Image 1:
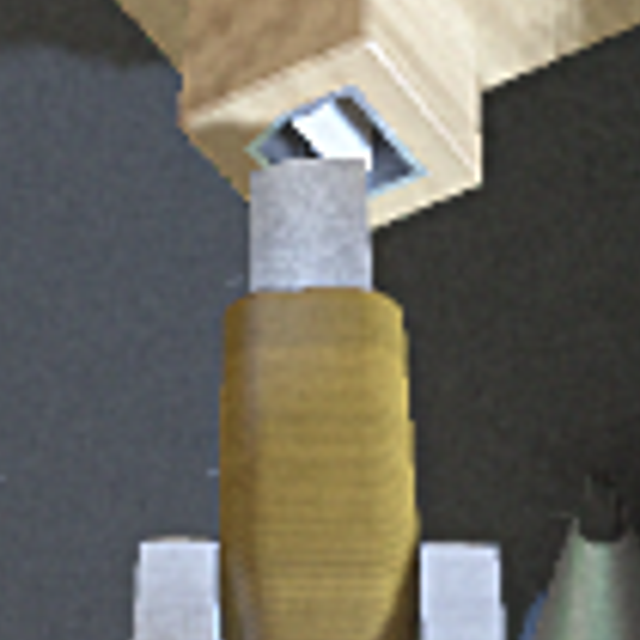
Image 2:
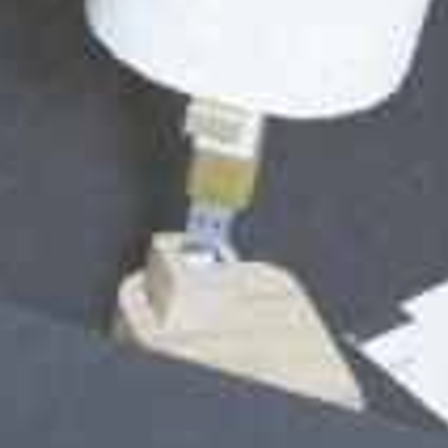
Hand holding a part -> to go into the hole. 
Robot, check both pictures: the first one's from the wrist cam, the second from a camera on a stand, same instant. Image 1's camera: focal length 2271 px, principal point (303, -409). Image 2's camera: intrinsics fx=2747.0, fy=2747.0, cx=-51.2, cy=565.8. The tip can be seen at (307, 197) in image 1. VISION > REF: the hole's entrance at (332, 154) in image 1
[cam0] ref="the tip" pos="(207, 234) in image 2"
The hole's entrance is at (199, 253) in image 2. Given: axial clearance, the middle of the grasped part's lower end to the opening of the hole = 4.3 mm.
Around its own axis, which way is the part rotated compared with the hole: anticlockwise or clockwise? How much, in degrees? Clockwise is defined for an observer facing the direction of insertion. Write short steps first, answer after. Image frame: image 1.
Across its tip, its midline runs from (250, 198) to (364, 197)
Matched to the hole, that would run from (259, 218) to (356, 176)
So it's rolled about 32° clockwise
So: 32° clockwise

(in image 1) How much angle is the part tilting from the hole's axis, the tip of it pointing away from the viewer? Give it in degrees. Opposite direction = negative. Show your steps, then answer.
Tip at (307, 197)
20 mm back along its center line: (315, 472)
If it were straight, that would be at (303, 469)
The difference has a component of 3.2 px away from the viewer
At about 10.92 px/mm, that's 3.2 / 10.92 = 0.3 mm
Its tail end leans asin(0.3 / 20) = 1° that way, so its tip points toward the viewer
So: -1

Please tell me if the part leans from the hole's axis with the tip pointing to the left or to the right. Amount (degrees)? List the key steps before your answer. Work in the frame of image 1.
Tip at (307, 197)
20 mm back along its center line: (315, 472)
If it were straight, that would be at (303, 469)
The difference has a component of 11.6 px to the right
At about 17.53 px/mm, that's 11.6 / 17.53 = 0.7 mm
Its tail end leans asin(0.7 / 20) = 2° that way, so its tip points to the left
So: 2° left
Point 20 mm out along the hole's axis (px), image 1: (331, 412)
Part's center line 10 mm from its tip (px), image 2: (216, 196)
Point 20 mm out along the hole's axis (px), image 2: (218, 176)
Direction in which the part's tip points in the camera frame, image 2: [-0.11, 0.68, 0.72]
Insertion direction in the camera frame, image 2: [-0.13, 0.70, 0.70]
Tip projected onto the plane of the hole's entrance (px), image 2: (203, 250)
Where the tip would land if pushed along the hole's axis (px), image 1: (308, 148)

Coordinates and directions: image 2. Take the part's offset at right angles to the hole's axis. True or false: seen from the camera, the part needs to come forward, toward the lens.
True

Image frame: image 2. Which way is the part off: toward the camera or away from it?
Away from the camera, 1.6 mm.
